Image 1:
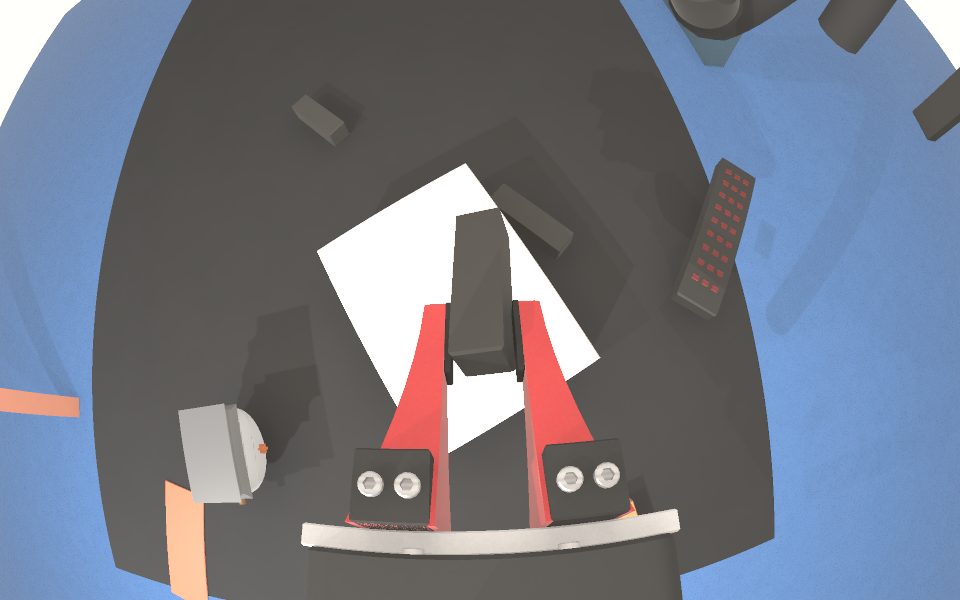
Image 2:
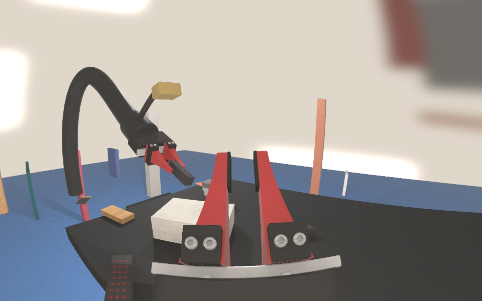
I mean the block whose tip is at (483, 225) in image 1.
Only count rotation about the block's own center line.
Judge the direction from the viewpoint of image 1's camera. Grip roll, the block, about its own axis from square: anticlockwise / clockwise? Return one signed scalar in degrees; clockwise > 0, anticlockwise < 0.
-14
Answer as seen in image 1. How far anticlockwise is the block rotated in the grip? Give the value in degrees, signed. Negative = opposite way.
14
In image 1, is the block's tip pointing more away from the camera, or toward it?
away
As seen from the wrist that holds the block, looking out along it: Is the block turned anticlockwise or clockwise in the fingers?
anticlockwise
